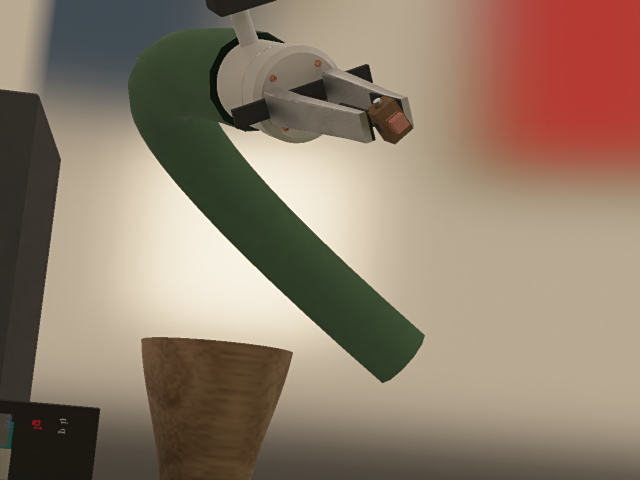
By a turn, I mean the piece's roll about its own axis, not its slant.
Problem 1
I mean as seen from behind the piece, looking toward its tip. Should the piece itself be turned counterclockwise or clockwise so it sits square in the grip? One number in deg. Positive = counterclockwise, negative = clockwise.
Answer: 21.7
